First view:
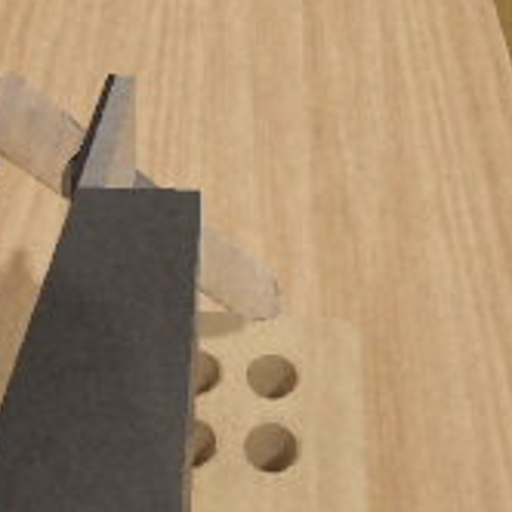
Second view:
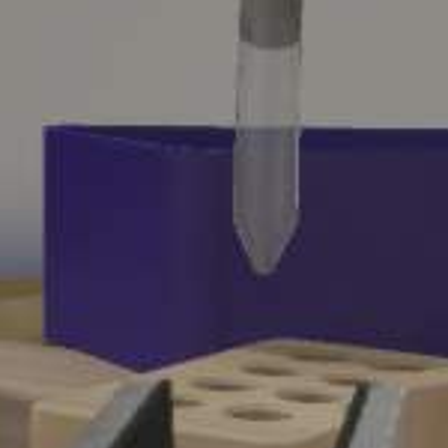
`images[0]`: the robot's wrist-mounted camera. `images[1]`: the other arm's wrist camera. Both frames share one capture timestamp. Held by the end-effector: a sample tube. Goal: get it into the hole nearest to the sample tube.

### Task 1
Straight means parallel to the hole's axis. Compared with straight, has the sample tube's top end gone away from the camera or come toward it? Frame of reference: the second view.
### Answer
Away

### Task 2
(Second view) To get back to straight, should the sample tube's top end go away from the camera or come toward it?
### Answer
Toward

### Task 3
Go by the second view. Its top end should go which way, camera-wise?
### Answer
Toward the camera.
